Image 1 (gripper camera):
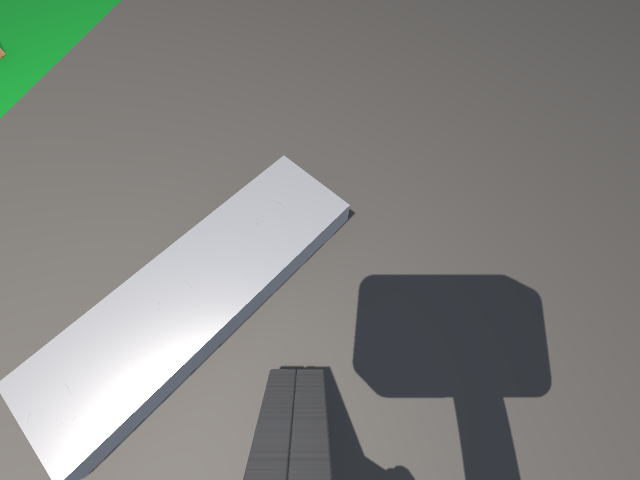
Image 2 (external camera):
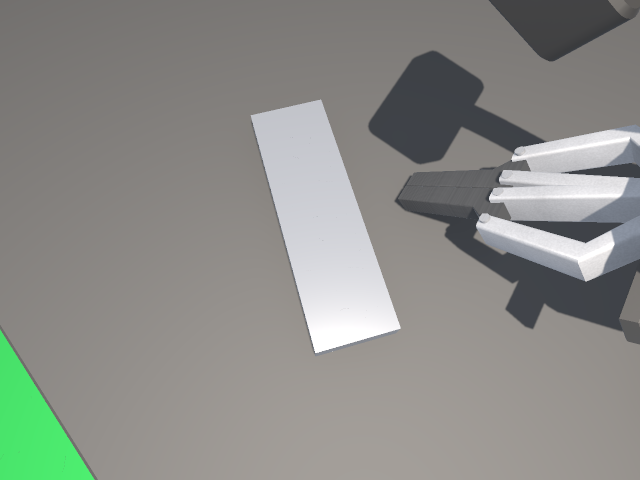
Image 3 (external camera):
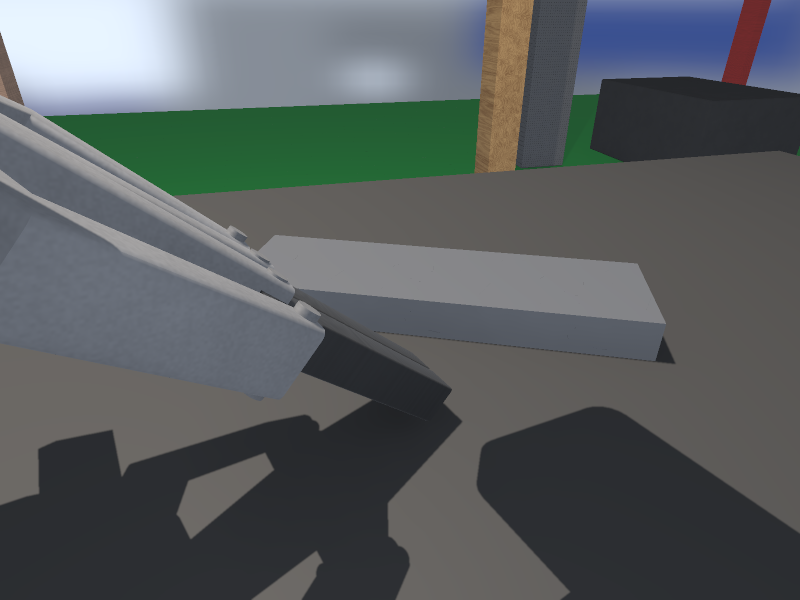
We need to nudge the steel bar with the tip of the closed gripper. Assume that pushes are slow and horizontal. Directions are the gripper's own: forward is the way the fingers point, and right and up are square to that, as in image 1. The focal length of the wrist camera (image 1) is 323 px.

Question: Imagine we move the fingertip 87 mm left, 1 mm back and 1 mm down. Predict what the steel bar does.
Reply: It slides, and turns clockwise by about 25° (seen from above).

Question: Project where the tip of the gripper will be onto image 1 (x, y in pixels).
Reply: [59, 385]

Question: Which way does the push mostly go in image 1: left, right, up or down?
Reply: left

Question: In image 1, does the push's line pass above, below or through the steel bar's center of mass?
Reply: Below it

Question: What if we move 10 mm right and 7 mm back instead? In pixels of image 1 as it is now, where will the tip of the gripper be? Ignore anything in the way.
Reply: [322, 394]

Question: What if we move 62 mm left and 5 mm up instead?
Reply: [127, 369]

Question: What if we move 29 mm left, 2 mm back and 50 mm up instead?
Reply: [200, 259]
